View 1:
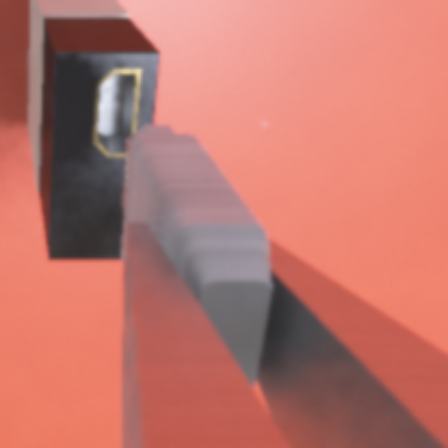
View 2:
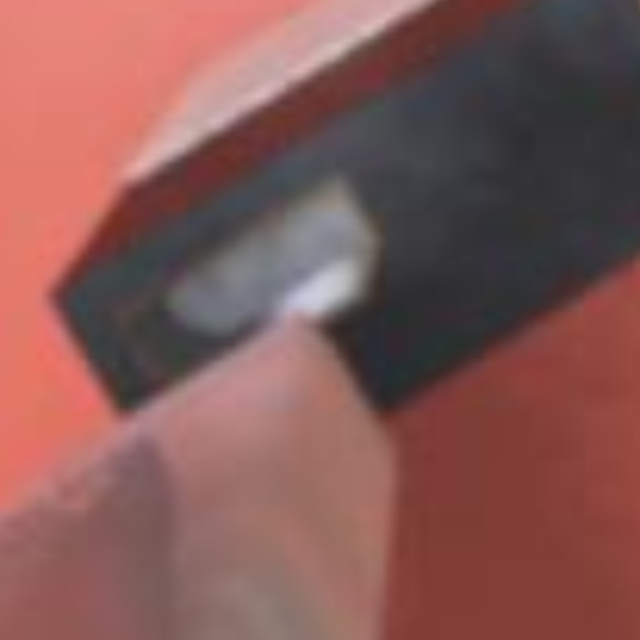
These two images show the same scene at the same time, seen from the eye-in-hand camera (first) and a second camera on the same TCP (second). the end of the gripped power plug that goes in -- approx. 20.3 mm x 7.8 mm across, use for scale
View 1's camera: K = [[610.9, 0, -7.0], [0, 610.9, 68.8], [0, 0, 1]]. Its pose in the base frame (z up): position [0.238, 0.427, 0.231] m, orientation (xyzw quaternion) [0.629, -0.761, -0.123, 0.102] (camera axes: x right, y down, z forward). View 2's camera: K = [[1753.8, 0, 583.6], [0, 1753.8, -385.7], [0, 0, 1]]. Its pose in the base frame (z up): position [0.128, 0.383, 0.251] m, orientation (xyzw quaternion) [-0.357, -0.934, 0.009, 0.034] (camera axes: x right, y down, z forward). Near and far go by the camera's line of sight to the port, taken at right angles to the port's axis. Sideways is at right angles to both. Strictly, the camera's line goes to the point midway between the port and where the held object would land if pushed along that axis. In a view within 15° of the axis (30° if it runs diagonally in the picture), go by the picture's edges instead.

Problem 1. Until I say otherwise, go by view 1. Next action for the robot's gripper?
It's lined up and straight, so guide it straight in.
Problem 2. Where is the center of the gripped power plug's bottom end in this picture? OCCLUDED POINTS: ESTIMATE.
(144, 171)
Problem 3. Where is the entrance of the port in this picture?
(116, 114)
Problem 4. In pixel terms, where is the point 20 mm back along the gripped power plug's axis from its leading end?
(172, 230)
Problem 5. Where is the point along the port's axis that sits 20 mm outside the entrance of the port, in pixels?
(134, 151)
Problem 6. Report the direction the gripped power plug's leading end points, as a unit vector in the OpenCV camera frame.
[0.00, -0.32, 0.95]
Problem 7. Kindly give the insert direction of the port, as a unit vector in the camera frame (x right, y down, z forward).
[0.00, -0.32, 0.95]
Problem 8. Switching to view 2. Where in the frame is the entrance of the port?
(256, 294)
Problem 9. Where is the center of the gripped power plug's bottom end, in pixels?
(205, 434)
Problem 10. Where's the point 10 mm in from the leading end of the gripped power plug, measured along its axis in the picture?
(181, 500)
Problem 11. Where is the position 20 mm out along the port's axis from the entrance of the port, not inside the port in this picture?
(222, 387)
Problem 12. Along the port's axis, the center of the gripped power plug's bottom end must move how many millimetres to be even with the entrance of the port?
28.4 mm
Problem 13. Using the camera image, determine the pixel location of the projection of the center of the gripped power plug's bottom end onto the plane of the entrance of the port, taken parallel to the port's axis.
(257, 293)
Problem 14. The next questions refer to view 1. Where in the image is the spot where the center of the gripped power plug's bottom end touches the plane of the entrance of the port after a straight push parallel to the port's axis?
(116, 114)
